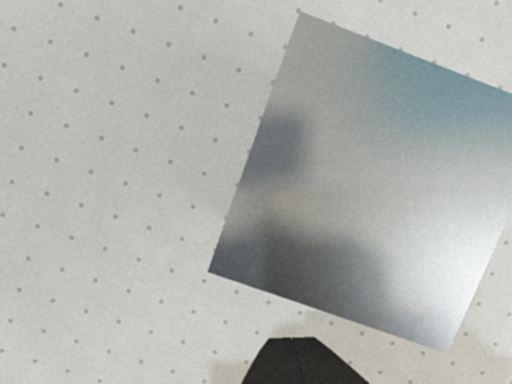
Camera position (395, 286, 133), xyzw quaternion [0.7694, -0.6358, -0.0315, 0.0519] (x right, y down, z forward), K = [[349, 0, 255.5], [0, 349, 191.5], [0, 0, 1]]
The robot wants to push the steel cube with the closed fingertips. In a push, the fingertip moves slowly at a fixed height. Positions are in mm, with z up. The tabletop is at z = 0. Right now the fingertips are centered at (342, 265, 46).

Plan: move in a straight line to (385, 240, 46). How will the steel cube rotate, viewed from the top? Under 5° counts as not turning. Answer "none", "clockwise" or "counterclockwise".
counterclockwise

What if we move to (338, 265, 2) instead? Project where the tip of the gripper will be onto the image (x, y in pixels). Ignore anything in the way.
(275, 303)
